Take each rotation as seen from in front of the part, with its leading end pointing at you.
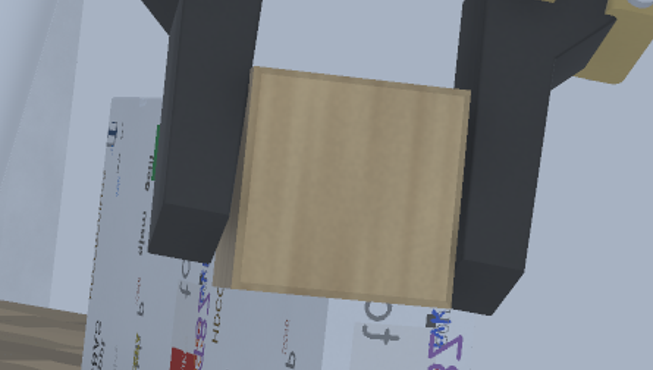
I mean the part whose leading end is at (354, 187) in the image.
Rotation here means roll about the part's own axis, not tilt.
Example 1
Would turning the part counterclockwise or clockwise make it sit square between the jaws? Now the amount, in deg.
5 deg clockwise
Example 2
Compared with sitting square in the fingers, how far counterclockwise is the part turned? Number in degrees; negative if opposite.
5
